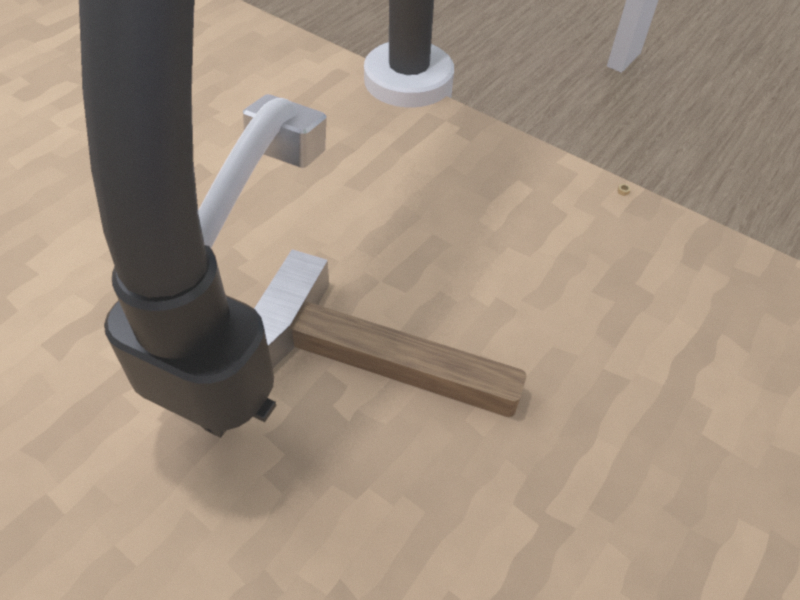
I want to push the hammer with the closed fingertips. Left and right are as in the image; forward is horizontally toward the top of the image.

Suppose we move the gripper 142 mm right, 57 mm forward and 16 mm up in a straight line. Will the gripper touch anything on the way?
Yes.
